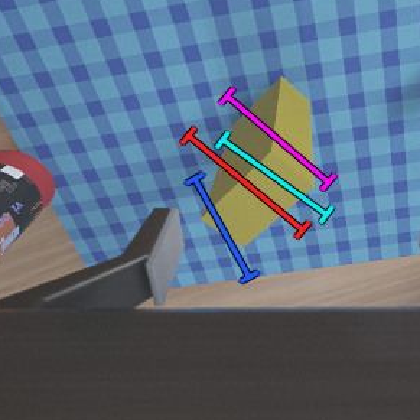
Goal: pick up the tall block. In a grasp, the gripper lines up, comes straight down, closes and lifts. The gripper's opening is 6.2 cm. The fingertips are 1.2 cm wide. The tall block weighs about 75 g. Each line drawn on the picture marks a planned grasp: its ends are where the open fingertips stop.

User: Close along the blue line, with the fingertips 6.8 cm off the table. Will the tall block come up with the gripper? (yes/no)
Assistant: no
